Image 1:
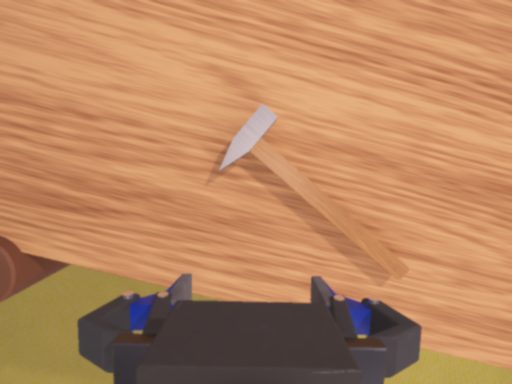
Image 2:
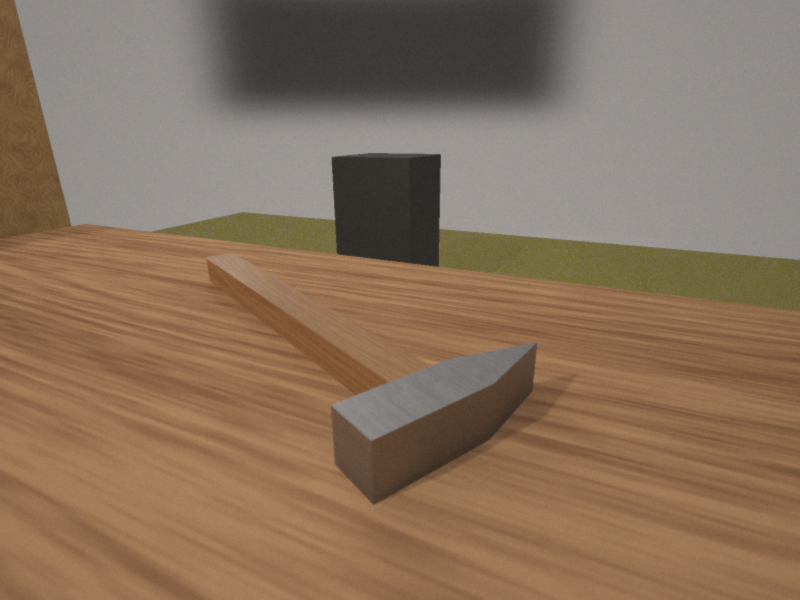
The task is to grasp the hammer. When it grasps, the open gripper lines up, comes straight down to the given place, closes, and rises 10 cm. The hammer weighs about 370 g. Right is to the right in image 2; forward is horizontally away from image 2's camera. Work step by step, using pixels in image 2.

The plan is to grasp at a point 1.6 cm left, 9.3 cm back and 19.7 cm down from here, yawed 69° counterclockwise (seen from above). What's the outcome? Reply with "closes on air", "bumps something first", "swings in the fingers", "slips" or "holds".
Open fingertips: (389, 460) and (475, 378)
Their height above the table: 0.7 cm
Way in: a finger hits the hammer at (404, 424).
Answer: bumps something first
